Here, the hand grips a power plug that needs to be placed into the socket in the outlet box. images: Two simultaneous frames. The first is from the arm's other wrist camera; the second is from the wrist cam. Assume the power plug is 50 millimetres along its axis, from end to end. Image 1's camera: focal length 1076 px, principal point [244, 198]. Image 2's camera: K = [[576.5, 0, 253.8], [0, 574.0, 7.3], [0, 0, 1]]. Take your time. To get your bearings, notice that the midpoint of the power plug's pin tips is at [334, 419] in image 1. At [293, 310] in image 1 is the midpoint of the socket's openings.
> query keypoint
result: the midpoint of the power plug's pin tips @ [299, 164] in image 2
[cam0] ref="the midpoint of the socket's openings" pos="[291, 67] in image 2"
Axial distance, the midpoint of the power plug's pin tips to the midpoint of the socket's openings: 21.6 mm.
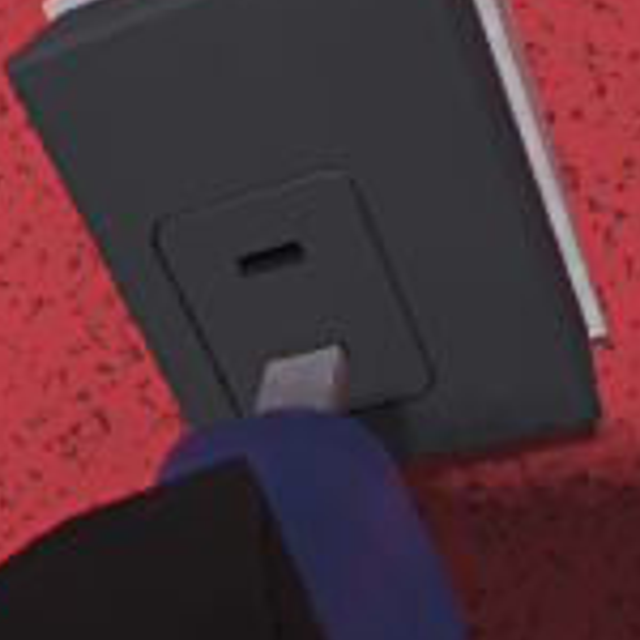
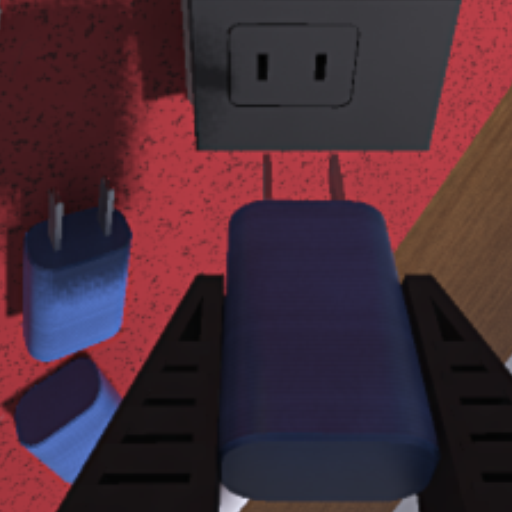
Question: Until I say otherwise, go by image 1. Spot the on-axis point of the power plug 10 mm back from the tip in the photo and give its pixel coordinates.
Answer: [321, 500]
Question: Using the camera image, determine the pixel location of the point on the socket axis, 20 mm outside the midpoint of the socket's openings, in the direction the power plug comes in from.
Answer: [259, 430]
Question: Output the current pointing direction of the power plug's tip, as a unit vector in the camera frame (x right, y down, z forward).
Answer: [0.17, -0.44, 0.88]
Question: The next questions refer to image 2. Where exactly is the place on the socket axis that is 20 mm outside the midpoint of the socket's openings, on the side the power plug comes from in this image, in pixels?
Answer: [298, 129]
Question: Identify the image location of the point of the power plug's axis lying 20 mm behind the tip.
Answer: [307, 254]
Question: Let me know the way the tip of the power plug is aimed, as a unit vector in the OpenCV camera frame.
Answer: [0.00, -0.51, 0.86]
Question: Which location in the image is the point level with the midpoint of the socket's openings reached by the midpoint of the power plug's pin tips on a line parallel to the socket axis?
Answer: [292, 94]
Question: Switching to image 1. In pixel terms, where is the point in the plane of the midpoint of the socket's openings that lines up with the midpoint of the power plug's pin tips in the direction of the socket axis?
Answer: [359, 288]
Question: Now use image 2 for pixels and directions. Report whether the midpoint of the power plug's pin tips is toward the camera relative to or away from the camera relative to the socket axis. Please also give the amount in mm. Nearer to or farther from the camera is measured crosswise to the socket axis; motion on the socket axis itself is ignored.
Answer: away, 7.5 mm
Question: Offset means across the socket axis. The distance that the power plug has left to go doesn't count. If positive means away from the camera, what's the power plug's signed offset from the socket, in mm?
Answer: +7.5 mm
